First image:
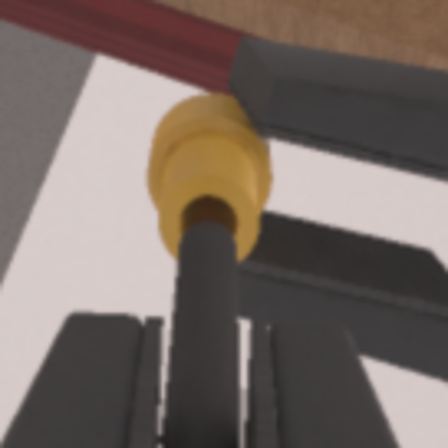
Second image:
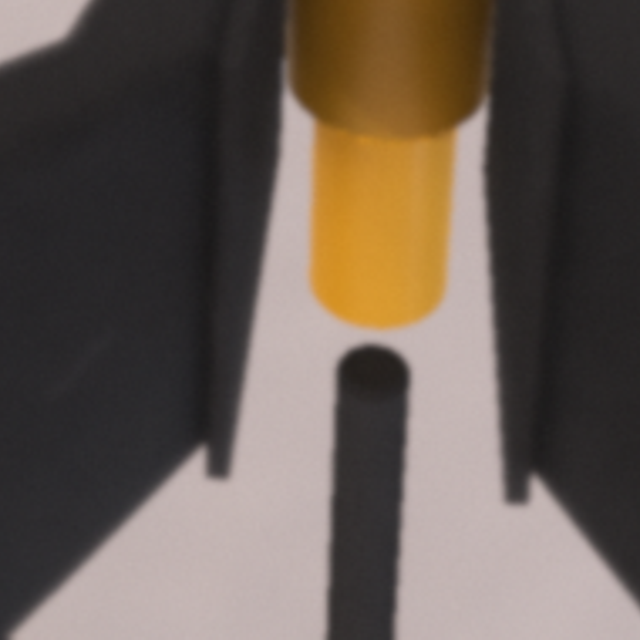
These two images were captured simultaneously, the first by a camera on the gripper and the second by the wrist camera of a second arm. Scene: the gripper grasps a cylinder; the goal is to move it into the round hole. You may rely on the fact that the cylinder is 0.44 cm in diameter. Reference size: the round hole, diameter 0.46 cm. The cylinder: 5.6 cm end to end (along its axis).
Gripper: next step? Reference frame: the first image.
It's lined up and straight, so slide it straight in.
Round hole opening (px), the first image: (208, 223)
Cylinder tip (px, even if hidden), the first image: (207, 249)
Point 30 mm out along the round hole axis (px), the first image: (204, 367)
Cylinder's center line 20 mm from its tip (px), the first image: (204, 346)
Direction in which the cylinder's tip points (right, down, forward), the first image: [0.04, -0.23, 0.97]
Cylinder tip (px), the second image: (373, 366)
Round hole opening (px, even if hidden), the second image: (377, 277)
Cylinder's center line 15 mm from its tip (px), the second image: (364, 552)
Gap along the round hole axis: 6.6 mm
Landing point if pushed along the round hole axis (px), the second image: (377, 277)
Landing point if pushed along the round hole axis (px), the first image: (208, 223)
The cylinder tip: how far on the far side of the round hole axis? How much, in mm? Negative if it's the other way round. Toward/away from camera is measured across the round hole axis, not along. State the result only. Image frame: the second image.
0.0
